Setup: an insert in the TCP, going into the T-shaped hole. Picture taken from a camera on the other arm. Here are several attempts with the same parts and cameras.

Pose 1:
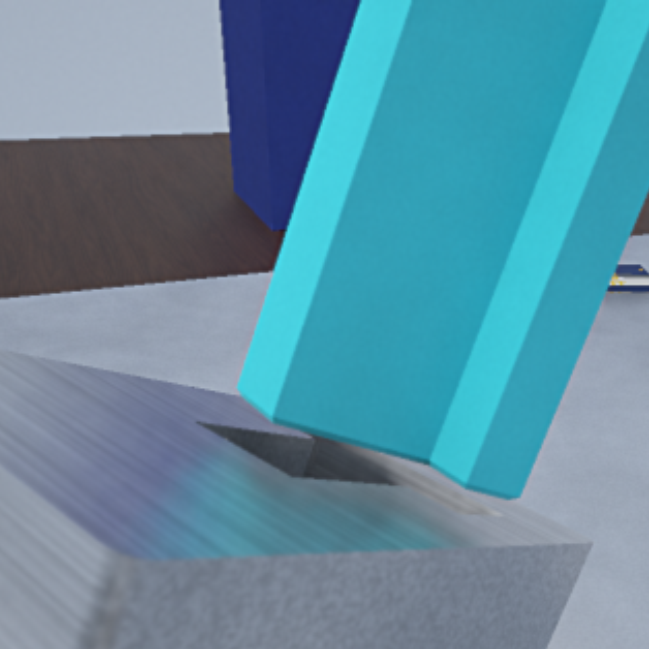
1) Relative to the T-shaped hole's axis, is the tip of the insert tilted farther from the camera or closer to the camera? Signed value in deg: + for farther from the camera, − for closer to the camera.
0
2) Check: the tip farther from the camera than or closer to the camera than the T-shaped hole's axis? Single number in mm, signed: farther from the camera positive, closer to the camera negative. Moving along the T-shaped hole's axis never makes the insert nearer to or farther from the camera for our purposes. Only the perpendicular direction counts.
0.1
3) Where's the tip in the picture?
(360, 438)
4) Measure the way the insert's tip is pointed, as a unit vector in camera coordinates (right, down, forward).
[-0.35, 0.91, 0.22]
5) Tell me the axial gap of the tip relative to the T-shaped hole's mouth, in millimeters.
4.6

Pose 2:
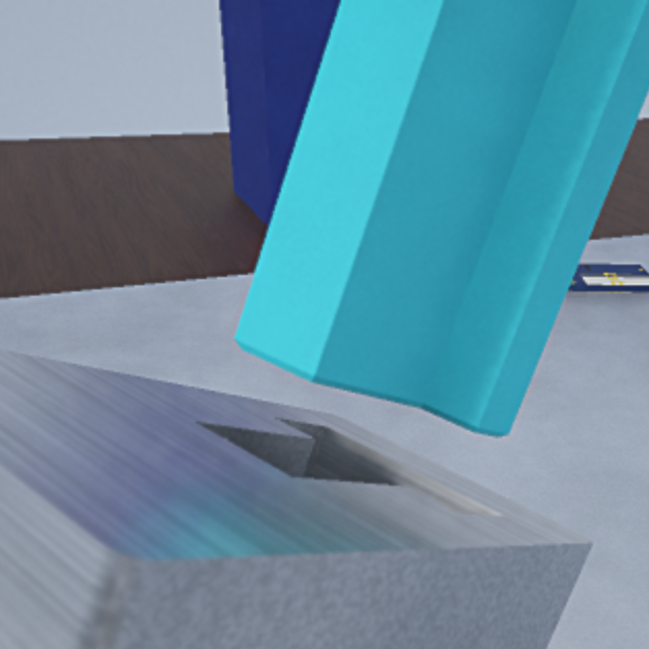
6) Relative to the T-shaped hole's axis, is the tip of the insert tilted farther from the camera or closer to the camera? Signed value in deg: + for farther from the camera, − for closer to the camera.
0
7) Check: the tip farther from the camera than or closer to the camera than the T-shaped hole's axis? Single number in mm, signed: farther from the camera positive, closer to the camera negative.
1.0
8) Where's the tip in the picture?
(353, 385)
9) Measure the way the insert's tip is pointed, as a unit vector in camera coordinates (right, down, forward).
[-0.35, 0.91, 0.21]
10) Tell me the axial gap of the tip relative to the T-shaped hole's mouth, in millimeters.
12.3

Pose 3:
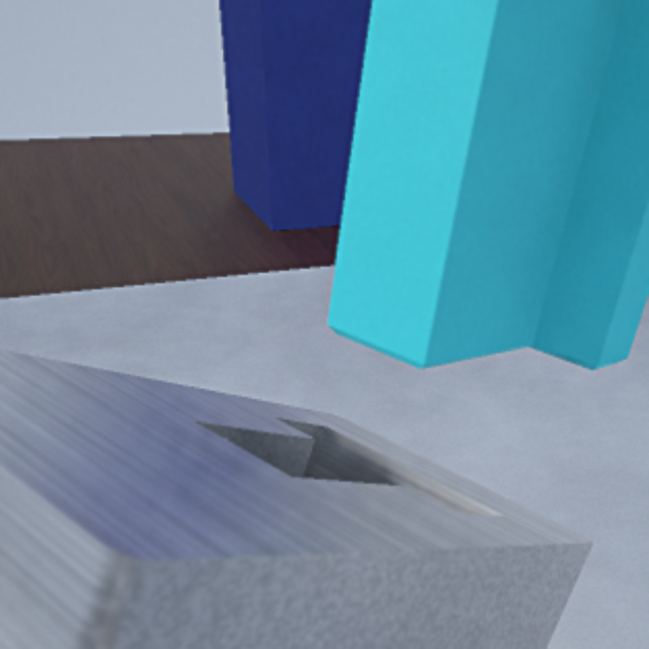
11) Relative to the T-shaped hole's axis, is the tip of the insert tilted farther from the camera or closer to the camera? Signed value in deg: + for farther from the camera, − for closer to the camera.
14
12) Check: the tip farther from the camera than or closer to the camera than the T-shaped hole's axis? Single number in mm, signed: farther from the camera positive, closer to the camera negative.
-6.8
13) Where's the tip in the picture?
(455, 338)
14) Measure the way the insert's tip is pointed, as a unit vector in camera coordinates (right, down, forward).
[-0.18, 0.87, 0.46]
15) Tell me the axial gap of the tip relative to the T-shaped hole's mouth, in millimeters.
25.1

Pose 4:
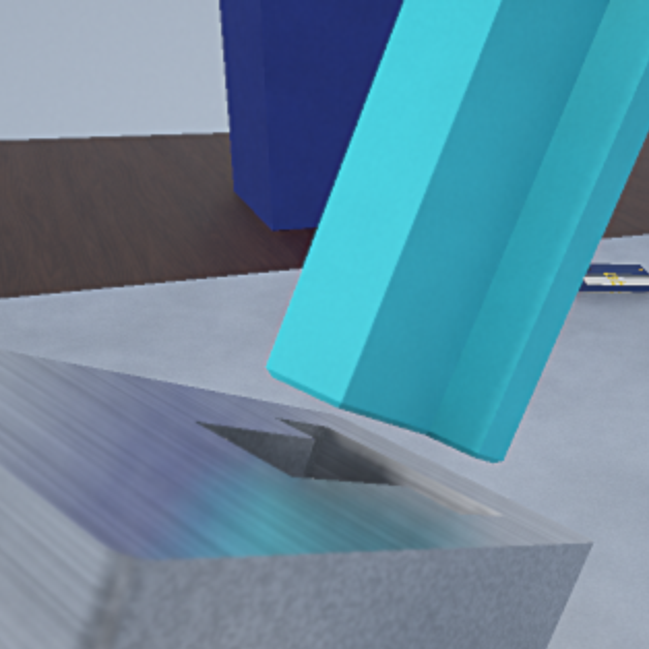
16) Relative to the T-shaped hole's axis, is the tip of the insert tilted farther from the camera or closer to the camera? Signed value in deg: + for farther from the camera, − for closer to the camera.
-3
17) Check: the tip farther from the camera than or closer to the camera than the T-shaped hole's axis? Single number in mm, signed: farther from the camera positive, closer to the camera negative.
14.0
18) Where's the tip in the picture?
(367, 412)
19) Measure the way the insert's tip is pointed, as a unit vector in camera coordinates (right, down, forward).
[-0.38, 0.91, 0.16]
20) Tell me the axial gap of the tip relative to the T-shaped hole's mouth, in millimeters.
7.5

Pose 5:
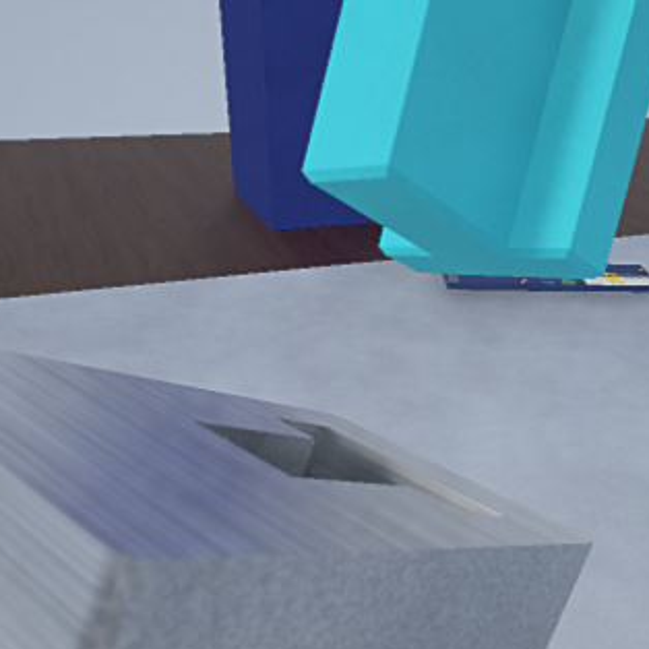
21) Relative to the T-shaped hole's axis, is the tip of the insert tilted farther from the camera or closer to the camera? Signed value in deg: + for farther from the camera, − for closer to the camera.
-10
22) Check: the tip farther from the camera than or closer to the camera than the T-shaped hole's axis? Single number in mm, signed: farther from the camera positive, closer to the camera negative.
-1.4
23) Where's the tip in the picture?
(430, 233)
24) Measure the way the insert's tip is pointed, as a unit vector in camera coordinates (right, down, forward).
[-0.25, 0.97, 0.06]
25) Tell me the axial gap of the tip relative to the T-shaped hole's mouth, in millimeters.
38.5

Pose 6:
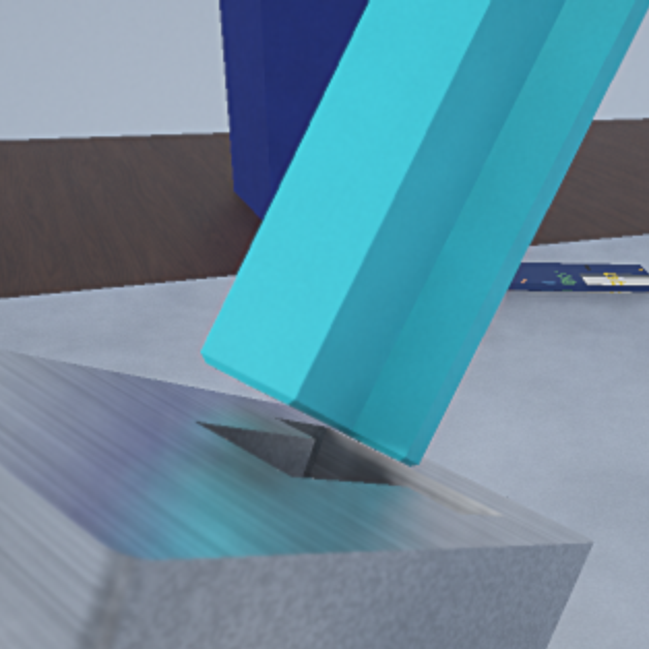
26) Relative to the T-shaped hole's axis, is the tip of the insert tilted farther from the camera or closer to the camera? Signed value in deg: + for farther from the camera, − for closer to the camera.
-8
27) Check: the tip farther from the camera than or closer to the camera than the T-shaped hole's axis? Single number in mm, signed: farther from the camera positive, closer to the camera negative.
7.5
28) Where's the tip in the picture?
(292, 407)
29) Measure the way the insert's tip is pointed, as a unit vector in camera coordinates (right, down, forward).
[-0.45, 0.89, 0.05]
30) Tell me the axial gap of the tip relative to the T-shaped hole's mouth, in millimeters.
4.6

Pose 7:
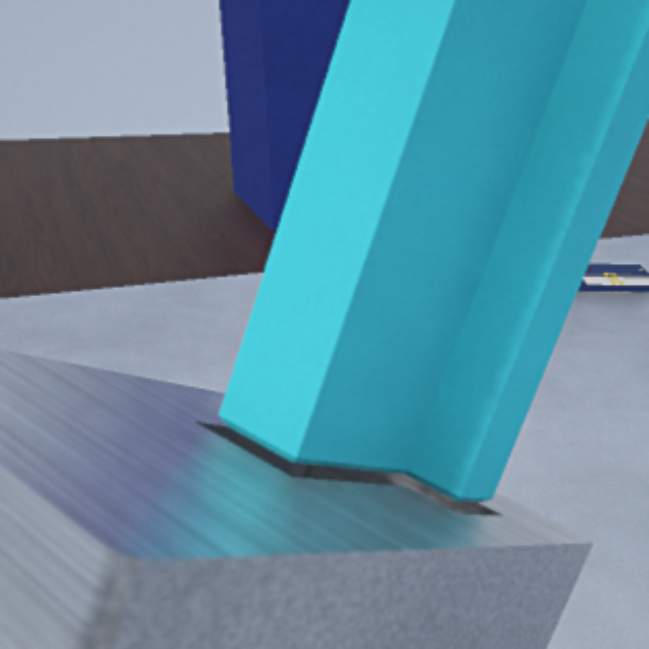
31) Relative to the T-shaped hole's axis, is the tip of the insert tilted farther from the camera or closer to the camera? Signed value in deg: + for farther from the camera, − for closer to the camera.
0
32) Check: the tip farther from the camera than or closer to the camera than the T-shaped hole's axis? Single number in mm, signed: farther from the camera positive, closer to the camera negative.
0.0
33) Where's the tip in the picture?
(338, 453)
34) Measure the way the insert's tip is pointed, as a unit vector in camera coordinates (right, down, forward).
[-0.35, 0.91, 0.22]
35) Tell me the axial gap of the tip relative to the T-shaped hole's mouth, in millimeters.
1.0

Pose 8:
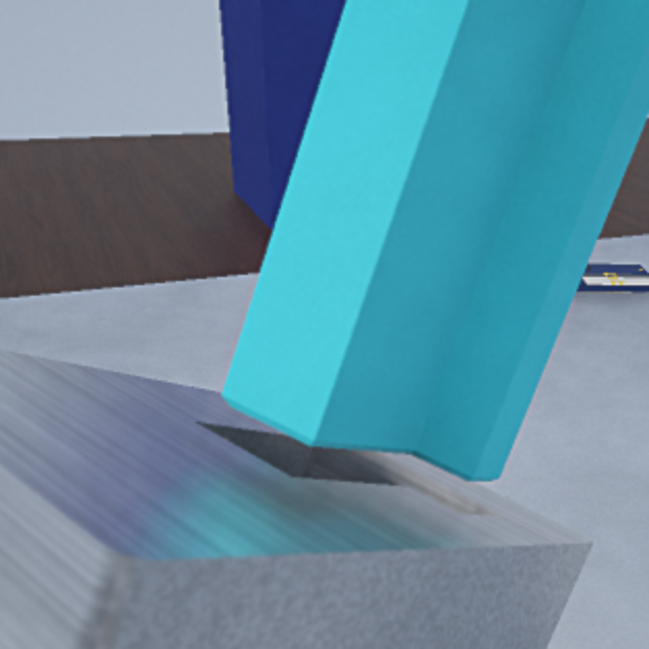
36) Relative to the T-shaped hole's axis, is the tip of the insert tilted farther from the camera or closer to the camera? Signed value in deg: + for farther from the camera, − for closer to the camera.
0
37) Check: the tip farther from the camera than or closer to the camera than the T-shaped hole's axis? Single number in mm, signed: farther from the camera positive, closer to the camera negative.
-6.0
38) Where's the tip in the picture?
(342, 434)
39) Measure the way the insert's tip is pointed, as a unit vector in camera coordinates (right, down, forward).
[-0.35, 0.91, 0.22]
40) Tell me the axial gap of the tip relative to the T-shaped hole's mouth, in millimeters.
5.2
